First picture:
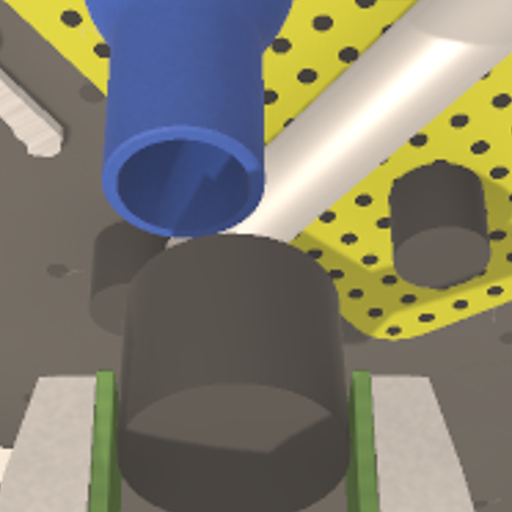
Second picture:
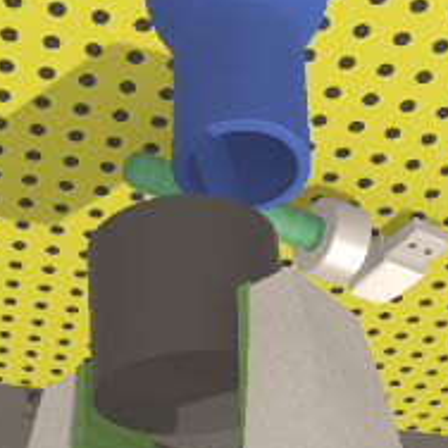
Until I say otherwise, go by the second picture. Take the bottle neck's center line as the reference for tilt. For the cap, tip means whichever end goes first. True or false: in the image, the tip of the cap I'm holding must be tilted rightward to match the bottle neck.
True
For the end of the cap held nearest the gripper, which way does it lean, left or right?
right
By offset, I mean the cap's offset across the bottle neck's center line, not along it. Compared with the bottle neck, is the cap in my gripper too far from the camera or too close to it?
It's too close to the camera.
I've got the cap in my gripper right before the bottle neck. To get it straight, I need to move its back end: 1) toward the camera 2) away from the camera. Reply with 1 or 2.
1
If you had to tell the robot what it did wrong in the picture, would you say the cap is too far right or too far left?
I'd say it's too far left.
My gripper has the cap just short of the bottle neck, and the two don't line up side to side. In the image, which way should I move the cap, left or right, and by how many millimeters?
Right, 6.5 mm
